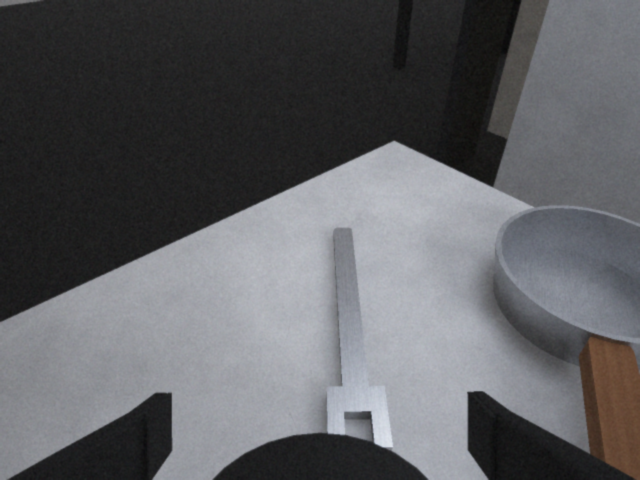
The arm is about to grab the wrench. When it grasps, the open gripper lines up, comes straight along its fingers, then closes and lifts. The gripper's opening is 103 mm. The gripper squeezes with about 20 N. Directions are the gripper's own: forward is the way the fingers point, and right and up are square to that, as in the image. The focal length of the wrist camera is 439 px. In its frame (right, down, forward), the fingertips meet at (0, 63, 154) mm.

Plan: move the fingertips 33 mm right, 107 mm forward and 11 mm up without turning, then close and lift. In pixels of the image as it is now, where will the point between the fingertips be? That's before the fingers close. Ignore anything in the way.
(375, 327)

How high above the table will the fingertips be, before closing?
19 mm

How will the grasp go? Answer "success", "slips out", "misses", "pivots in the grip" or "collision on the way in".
misses

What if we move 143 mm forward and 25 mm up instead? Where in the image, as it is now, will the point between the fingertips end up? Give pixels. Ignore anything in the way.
(319, 296)

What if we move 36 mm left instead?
(217, 421)

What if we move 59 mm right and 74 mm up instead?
(489, 210)

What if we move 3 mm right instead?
(327, 421)

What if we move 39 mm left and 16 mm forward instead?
(217, 403)

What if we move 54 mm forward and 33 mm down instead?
(319, 444)

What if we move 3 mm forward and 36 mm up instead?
(319, 316)
